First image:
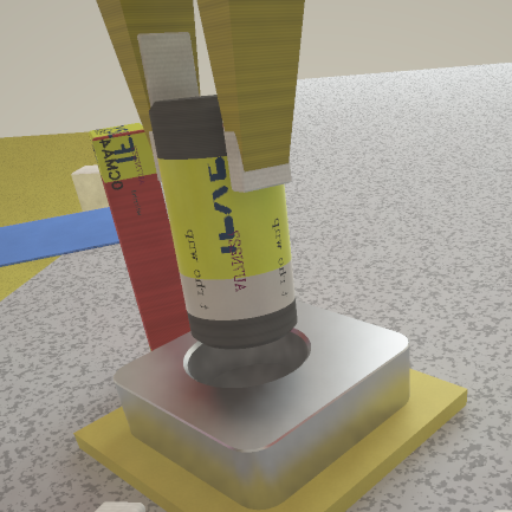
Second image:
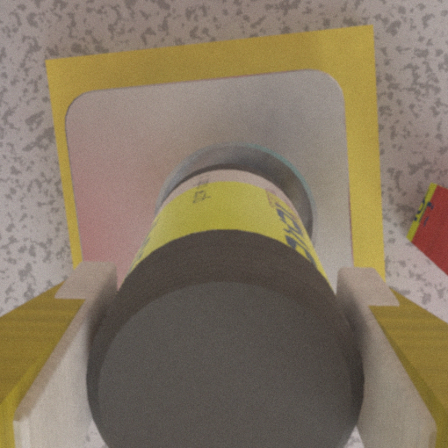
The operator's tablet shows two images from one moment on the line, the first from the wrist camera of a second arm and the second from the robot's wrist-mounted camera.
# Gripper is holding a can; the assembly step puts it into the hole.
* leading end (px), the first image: (245, 330)
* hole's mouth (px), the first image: (247, 352)
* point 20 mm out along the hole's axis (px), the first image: (237, 295)
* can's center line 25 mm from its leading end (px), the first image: (233, 251)
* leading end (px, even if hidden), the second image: (227, 231)
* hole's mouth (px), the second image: (234, 224)
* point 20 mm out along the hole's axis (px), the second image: (228, 242)
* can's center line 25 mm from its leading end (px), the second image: (226, 270)
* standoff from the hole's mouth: 8.4 mm
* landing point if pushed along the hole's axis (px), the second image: (230, 224)
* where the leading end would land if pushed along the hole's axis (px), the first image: (249, 353)
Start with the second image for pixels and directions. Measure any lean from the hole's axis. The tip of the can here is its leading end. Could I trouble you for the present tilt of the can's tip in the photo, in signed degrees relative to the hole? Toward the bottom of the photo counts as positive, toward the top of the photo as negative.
-5°
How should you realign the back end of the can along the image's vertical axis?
Tilt it up
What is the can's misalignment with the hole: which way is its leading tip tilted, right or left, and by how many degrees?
Left, 4 degrees
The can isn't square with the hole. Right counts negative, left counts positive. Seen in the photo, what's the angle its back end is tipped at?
-4°
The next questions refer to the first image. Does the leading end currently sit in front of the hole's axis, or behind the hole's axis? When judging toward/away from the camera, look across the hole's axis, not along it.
in front
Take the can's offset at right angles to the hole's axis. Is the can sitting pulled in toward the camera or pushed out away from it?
Pulled in toward the camera, 0.9 mm.
